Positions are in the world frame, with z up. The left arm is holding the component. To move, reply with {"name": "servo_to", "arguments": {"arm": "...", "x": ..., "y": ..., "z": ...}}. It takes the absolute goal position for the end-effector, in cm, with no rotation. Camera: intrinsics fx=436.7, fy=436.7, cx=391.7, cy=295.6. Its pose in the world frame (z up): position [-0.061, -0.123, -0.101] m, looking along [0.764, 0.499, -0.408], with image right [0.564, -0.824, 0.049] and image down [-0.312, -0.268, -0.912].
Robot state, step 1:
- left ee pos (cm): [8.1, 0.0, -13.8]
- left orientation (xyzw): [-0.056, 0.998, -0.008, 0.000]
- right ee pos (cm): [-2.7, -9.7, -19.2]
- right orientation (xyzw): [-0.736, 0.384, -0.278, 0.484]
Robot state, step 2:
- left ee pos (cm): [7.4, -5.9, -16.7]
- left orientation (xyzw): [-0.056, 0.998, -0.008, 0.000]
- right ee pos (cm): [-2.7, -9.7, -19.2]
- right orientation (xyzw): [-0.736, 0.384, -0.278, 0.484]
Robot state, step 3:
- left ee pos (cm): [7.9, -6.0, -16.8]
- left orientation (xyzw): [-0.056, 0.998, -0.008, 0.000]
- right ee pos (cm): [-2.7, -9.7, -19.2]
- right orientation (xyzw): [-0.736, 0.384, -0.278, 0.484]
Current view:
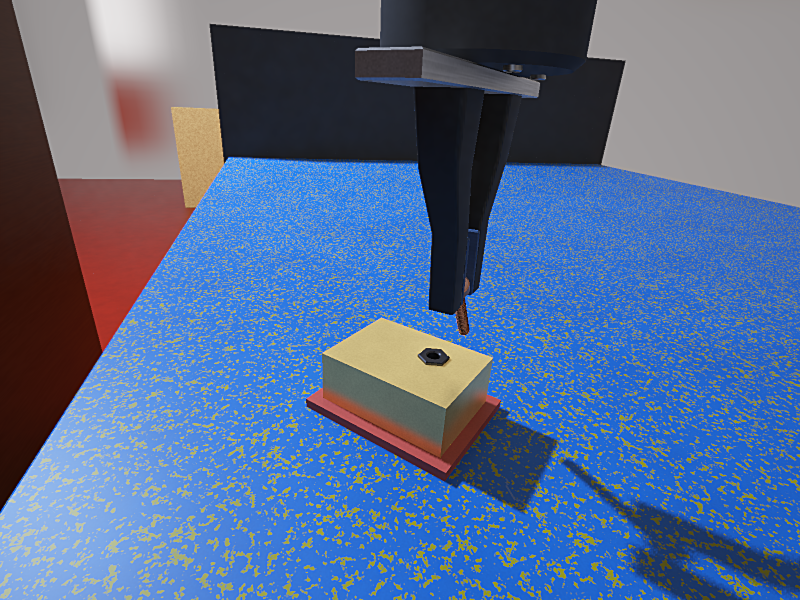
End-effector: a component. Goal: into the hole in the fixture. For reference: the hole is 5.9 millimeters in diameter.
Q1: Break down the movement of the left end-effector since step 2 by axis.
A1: [0.5, -0.1, -0.1]
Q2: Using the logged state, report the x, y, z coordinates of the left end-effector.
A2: [7.9, -6.0, -16.8]
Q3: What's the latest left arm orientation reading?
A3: [-0.056, 0.998, -0.008, 0.000]
